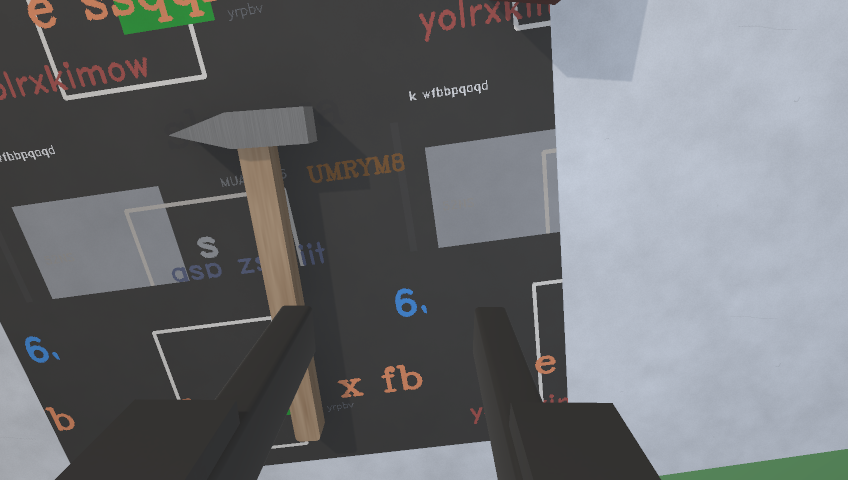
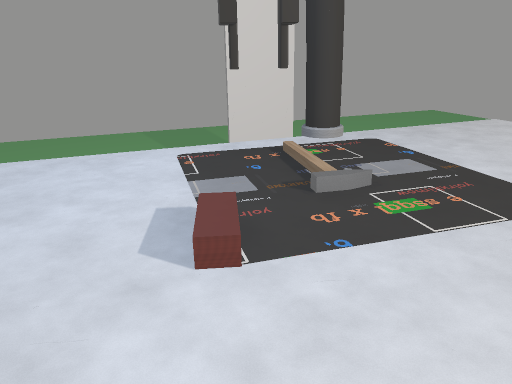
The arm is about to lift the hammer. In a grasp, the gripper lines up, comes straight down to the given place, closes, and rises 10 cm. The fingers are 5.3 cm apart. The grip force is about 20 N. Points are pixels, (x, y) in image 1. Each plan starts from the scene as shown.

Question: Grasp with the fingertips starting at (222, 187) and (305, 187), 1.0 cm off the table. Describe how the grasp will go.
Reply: It's held firmly, and lifts cleanly.

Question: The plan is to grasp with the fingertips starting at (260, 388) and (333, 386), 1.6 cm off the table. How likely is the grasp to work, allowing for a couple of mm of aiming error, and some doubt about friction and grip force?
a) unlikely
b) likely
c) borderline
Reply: c

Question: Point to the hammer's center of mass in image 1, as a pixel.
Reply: (262, 158)
